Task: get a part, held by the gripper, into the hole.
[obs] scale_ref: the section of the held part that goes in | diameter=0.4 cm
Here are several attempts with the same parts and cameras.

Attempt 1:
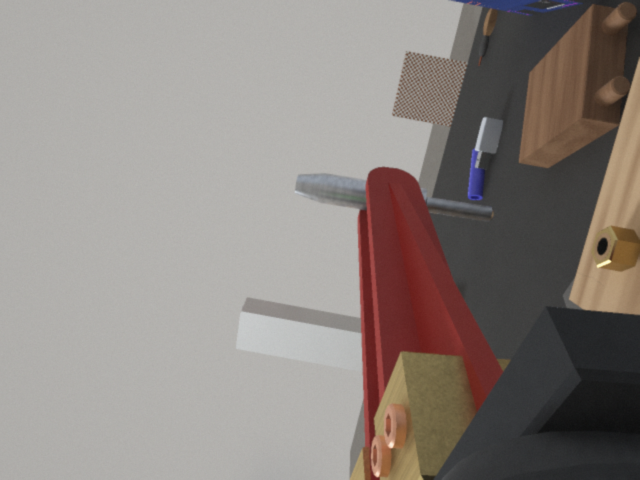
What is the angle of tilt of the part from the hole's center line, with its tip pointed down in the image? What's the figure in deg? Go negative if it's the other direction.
-1.6
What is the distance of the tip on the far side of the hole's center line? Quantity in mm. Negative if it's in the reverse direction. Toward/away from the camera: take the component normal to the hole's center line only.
+6.6
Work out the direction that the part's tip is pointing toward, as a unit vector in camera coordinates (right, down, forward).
[0.99, 0.16, -0.05]
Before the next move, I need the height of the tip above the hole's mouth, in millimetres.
26.4

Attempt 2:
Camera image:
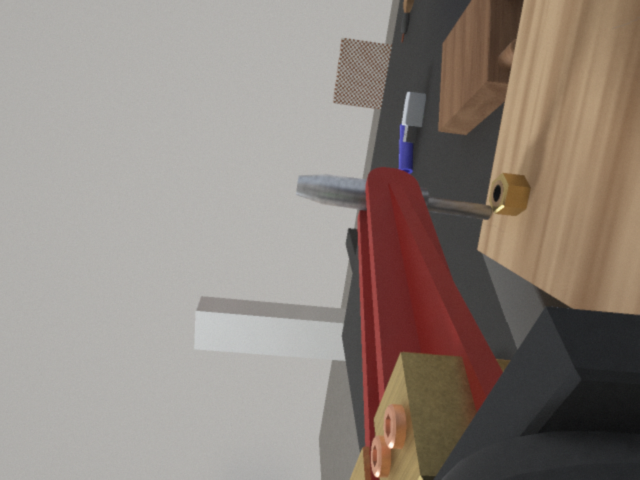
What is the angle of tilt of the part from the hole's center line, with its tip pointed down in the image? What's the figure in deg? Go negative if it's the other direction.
+1.8
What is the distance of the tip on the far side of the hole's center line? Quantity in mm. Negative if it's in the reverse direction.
+1.6
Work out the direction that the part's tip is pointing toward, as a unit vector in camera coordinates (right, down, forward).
[0.99, 0.14, 0.03]
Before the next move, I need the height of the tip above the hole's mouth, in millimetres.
0.3

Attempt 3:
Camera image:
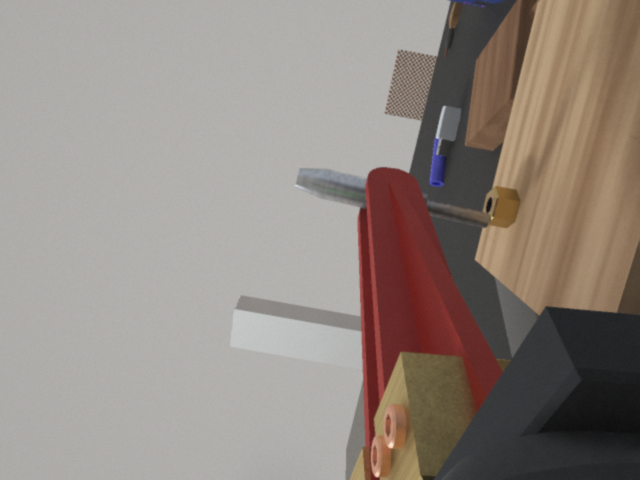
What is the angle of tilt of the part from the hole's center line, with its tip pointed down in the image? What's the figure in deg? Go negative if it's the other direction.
+2.6
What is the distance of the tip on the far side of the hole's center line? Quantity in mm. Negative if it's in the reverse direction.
-5.6
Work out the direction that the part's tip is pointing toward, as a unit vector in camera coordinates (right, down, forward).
[0.98, 0.22, 0.01]
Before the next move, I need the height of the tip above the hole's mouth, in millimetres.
1.0

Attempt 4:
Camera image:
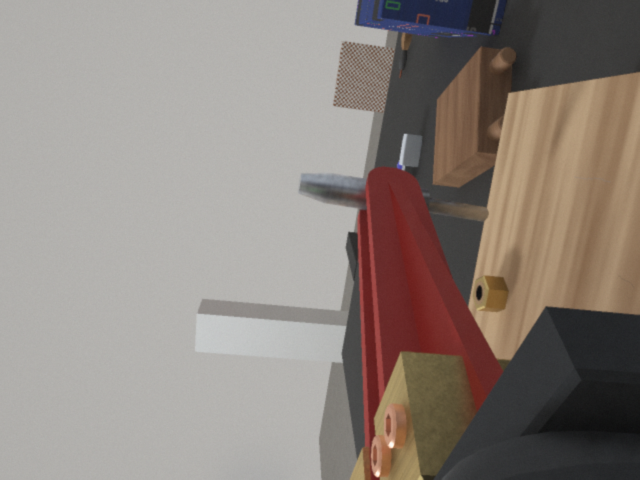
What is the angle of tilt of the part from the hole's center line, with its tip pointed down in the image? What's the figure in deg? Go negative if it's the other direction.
+2.8
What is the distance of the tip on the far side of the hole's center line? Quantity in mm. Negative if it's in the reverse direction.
-9.9
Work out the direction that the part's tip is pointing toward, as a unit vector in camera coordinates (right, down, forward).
[0.98, 0.15, 0.15]
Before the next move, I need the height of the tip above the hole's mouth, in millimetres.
4.6

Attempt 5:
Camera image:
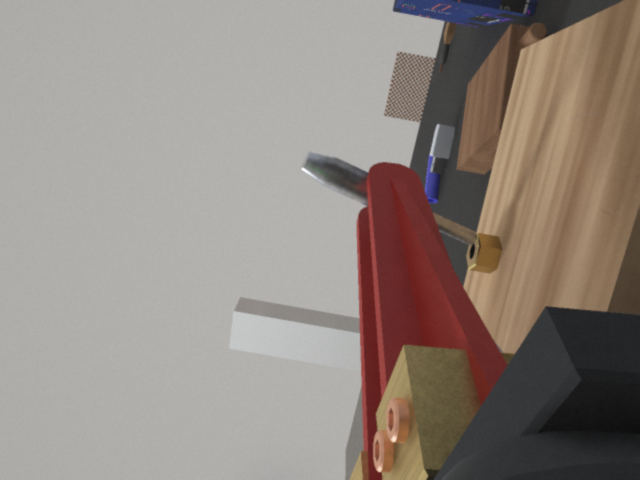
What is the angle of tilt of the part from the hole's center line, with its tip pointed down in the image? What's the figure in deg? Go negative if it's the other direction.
+13.4
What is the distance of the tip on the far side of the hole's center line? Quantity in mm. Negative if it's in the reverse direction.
-1.7
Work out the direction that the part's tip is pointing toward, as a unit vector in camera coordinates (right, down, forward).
[0.89, 0.39, 0.23]
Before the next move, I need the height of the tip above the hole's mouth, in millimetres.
0.8

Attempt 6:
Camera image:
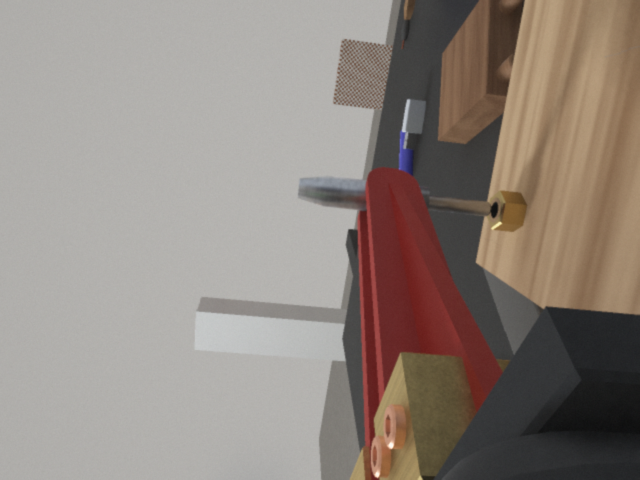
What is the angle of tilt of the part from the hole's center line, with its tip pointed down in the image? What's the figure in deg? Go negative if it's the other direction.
0.0
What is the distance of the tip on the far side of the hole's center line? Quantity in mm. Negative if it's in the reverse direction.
0.0
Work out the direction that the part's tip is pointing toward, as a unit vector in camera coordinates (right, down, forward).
[0.99, 0.10, 0.10]
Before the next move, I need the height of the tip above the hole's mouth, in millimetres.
1.6

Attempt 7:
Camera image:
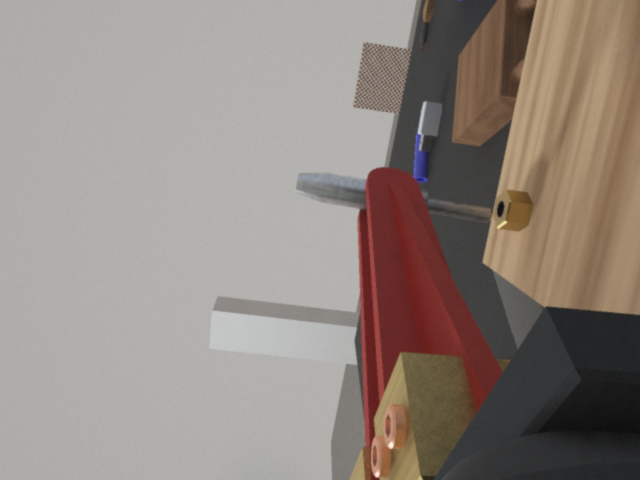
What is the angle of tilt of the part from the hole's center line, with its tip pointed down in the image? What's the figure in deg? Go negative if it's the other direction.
+2.0
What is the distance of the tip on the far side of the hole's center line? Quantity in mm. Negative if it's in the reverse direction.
-2.7
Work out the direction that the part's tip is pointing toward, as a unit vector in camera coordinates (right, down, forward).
[0.99, 0.17, 0.01]
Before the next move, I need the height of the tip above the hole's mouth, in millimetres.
3.6

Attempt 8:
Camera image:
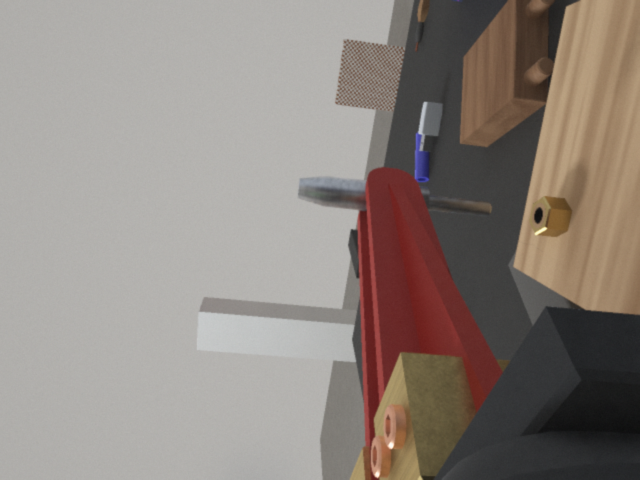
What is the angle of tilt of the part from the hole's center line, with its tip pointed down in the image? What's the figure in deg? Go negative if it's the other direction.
0.0
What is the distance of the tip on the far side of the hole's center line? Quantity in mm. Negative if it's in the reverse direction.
-0.1
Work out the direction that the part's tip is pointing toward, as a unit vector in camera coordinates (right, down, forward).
[0.99, 0.10, 0.10]
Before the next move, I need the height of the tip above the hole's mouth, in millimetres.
14.2
